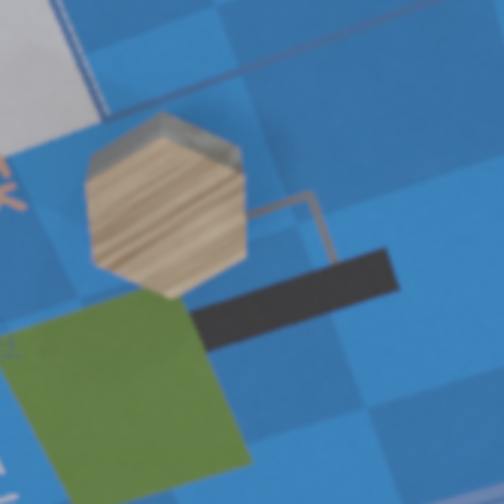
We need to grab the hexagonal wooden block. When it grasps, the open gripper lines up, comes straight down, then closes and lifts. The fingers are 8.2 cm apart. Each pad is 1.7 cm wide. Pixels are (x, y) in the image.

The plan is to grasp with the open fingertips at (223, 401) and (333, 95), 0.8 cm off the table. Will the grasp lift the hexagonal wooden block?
No.
